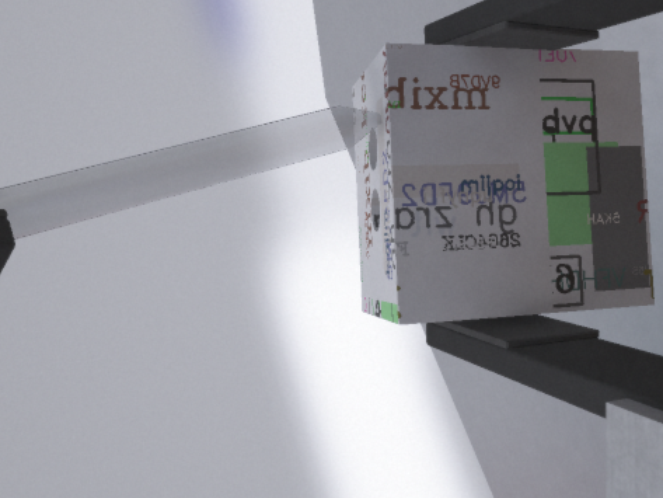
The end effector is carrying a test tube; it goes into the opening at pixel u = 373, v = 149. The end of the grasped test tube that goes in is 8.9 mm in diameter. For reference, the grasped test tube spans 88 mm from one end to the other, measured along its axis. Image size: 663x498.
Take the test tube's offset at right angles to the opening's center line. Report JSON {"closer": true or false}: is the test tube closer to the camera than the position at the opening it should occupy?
{"closer": true}

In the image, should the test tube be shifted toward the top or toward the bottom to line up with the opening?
Toward the bottom

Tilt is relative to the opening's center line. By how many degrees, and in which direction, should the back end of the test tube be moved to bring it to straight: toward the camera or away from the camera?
10°, away from the camera

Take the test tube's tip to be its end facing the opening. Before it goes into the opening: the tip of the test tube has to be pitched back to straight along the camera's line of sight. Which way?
Toward the lens

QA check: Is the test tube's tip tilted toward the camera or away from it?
The tip is tilted 10° away from the camera.

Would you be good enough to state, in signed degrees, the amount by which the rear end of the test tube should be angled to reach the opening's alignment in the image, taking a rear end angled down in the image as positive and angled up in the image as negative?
-14°
